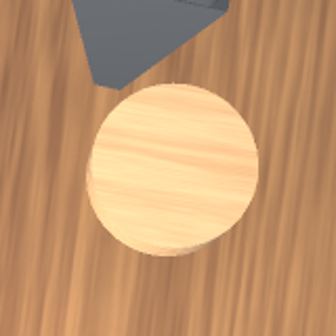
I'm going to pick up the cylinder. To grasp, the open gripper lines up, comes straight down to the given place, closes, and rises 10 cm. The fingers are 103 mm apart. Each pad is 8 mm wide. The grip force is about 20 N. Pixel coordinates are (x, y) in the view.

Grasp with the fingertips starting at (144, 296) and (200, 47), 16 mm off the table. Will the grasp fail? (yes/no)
no
